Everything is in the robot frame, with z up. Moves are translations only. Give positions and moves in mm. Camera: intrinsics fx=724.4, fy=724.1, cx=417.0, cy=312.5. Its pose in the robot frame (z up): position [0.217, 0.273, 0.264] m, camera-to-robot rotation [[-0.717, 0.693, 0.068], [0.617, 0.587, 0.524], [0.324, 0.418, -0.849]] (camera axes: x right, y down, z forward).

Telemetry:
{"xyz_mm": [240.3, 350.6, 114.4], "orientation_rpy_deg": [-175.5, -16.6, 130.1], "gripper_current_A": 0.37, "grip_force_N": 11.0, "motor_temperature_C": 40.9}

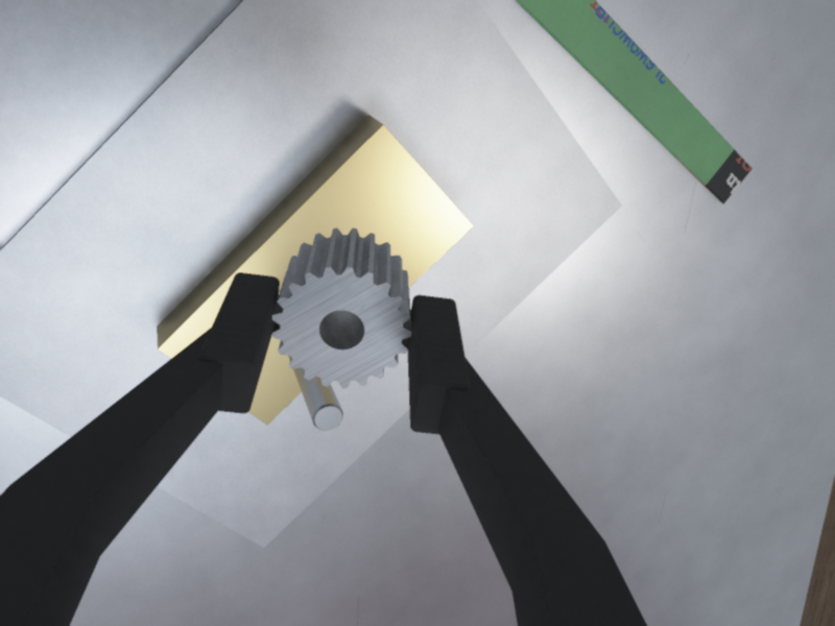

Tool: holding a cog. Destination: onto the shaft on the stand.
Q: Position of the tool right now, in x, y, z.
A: [240.3, 350.6, 114.4]
